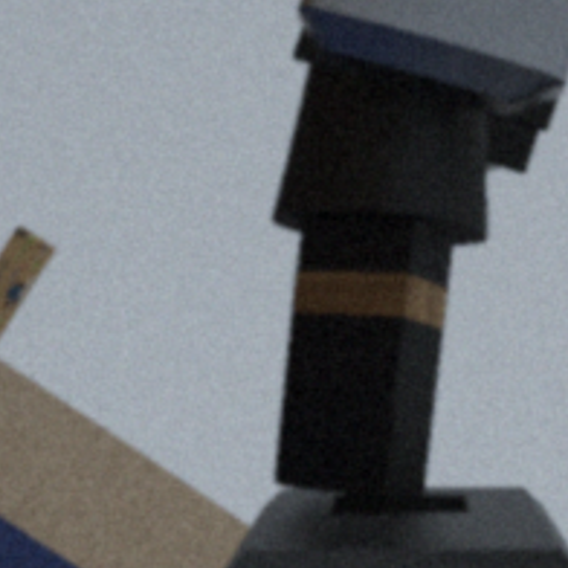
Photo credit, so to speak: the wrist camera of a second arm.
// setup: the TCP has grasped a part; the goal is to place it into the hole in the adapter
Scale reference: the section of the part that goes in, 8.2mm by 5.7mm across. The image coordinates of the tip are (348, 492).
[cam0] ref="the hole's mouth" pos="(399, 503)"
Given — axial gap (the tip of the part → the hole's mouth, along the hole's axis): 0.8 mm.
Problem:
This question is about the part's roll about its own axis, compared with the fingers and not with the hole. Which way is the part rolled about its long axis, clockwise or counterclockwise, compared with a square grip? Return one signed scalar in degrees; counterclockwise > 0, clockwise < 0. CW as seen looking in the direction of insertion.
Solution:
-28
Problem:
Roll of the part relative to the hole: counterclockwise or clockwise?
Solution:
Clockwise
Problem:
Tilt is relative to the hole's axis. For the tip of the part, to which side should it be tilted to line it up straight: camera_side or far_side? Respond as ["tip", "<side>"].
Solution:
["tip", "far_side"]
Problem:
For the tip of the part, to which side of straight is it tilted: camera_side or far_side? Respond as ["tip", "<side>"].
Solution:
["tip", "camera_side"]
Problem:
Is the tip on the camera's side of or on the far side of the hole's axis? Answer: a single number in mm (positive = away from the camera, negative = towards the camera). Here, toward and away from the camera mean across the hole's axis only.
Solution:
0.1
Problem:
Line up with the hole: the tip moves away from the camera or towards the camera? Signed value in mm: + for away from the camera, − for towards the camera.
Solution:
-0.1
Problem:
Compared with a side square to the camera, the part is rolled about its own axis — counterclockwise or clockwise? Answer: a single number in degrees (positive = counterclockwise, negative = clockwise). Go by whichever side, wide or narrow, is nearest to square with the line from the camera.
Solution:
-29
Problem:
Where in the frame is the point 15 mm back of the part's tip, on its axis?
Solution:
(374, 265)
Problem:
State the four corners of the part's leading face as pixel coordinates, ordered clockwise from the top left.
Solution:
(276, 485), (319, 485), (420, 499), (382, 499)
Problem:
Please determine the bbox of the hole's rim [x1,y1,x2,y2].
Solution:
[328, 494, 469, 513]
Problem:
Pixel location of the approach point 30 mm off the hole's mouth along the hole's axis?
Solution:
(393, 45)
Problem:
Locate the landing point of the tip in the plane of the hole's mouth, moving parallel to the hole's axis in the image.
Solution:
(349, 504)
